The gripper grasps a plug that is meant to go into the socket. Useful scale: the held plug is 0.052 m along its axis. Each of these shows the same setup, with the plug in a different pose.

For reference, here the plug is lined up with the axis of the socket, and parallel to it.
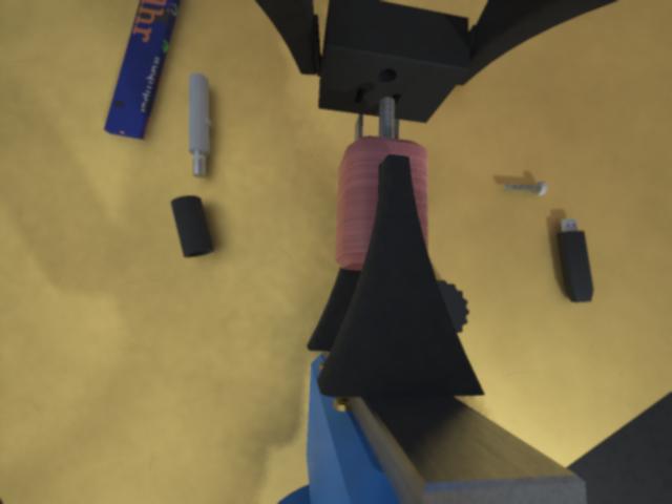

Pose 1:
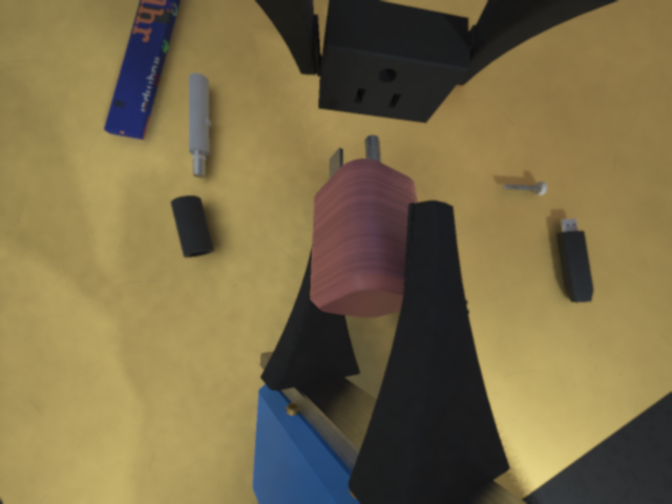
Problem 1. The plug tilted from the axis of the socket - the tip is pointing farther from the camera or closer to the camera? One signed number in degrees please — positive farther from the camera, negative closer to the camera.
17

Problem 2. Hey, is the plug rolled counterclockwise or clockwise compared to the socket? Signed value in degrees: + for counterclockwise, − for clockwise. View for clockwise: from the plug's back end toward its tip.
-24
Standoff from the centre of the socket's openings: 22.3 mm
